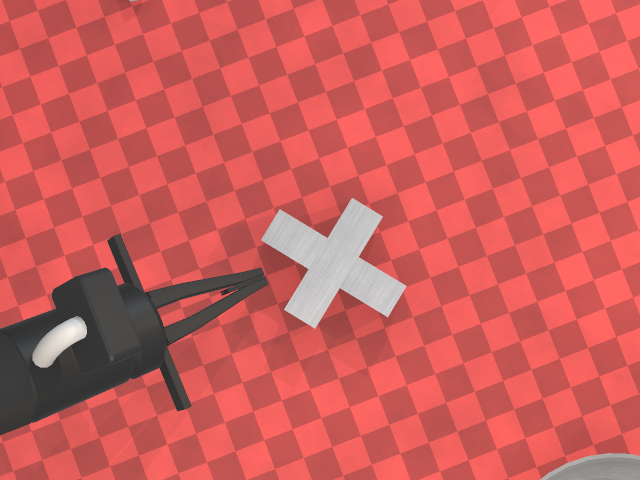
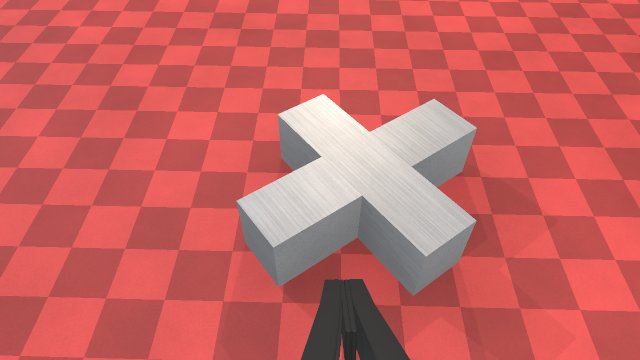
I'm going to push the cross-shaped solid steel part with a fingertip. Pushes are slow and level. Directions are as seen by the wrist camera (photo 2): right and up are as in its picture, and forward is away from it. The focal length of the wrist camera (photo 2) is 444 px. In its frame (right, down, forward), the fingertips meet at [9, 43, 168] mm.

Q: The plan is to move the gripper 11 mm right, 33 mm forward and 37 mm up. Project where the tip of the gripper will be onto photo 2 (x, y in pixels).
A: [363, 194]

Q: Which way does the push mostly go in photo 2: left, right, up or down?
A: up

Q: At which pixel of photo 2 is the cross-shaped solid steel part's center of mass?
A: [363, 184]

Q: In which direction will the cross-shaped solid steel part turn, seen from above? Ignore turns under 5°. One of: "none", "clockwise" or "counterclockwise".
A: none
